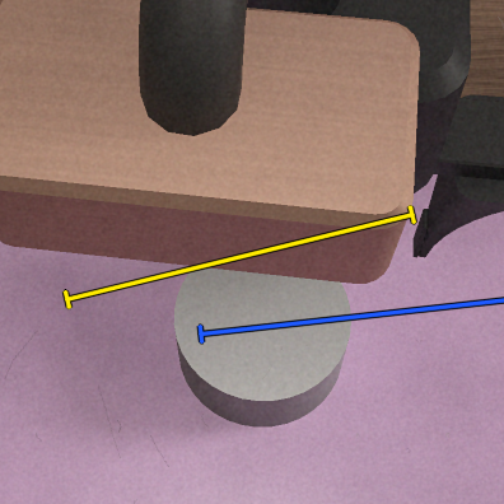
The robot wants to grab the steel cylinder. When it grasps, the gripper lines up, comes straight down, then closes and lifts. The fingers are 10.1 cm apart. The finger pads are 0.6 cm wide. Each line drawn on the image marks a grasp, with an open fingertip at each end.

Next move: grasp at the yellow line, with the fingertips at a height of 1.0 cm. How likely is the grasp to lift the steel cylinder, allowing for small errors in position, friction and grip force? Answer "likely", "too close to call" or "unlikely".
unlikely
